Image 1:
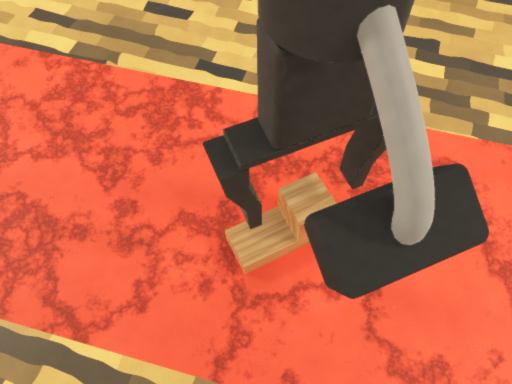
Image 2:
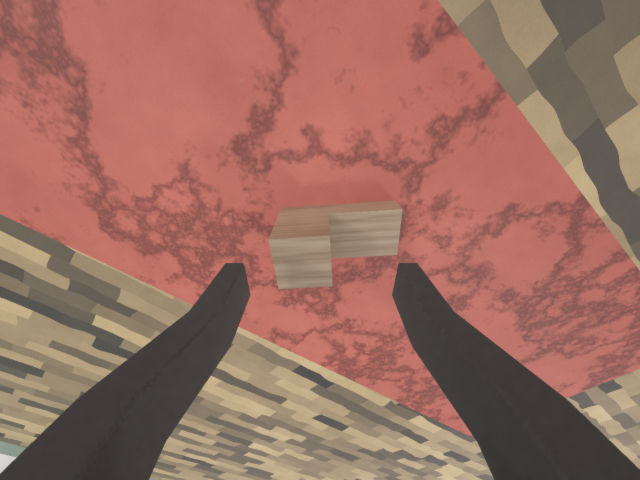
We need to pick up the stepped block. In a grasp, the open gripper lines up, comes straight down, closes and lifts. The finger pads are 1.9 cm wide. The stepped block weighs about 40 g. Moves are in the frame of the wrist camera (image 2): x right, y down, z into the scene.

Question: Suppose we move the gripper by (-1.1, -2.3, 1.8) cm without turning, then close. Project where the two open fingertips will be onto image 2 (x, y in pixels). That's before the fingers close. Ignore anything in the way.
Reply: (238, 230) and (363, 230)

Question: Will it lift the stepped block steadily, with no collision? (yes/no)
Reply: yes

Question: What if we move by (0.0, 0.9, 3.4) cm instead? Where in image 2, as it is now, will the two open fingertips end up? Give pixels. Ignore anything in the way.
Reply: (265, 285) and (375, 285)

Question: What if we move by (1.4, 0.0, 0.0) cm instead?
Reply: (280, 280) and (427, 280)
